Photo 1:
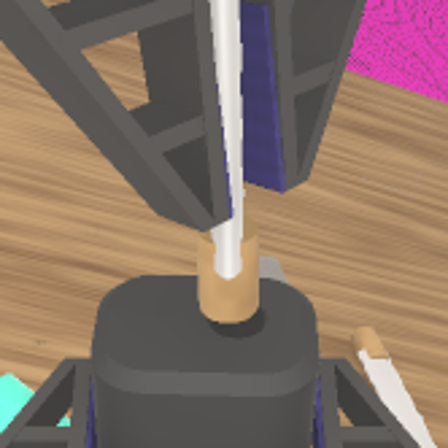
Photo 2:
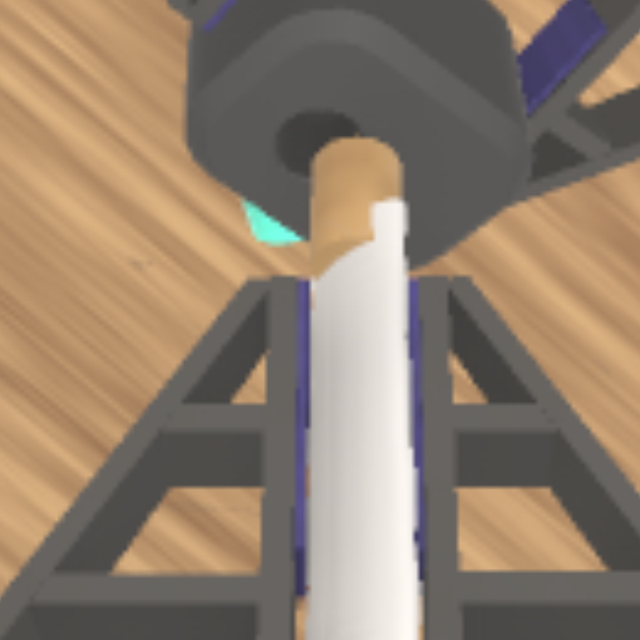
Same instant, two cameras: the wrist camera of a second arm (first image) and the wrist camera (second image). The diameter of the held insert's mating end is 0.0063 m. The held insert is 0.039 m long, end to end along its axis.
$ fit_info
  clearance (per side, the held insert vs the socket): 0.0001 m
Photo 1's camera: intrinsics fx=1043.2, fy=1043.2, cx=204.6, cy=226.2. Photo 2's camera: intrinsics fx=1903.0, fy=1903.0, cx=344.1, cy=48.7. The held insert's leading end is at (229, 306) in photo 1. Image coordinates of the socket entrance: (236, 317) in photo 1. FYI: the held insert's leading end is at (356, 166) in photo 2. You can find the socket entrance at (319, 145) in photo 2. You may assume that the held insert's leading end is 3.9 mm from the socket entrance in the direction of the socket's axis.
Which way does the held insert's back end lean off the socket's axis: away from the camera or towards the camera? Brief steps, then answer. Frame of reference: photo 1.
If it were straight, the held insert would be seen about 49° from end-on
It's seen about 54° from end-on
Its back end leans 54 - 49 = 5° away from the camera, so its tip points towards the camera
Final answer: away

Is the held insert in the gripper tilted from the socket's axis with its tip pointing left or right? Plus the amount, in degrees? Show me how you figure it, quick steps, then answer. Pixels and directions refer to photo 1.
Tip at (229, 306)
30 mm back along its center line: (221, 34)
If it were straight, that would be at (236, 46)
The difference has a component of 15.2 px left
At about 11.27 px/mm, that's 15.2 / 11.27 = 1.3 mm
Its back end leans asin(1.3 / 30) = 2° that way, so its tip points right
Final answer: right, 2°

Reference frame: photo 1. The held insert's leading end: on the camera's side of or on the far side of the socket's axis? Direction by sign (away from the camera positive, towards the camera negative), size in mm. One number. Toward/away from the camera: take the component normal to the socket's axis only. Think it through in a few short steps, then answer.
Photo 1: tip at (229, 306), socket at (236, 317)
Photo 2: tip at (356, 166), socket at (319, 145)
Let g be the gap along the axis, d the offset away from photo 1's camera, and s the offset to the right in photo 1
s ≈ -0.9 mm
In photo 1 it looks 1.1 mm out along the axis: 0.75 g + 0.66 d = 1.1
In photo 2 it looks 2.5 mm across the axis (right is positive): -0.71 d - 0.7 s = 2.5
Solving: g = 3.8 mm, d = -2.6 mm
Final answer: -2.6
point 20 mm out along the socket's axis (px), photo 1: (242, 162)
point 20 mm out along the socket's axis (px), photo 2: (325, 347)
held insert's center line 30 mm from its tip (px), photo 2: (360, 534)
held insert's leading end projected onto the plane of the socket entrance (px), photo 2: (354, 131)
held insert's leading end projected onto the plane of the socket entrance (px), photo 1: (228, 333)

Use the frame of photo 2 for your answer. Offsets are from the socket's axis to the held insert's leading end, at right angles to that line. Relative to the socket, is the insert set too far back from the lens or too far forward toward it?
Too far forward toward the lens, 1.2 mm.

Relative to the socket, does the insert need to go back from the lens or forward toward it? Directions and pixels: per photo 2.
Back from the lens, 1.2 mm.
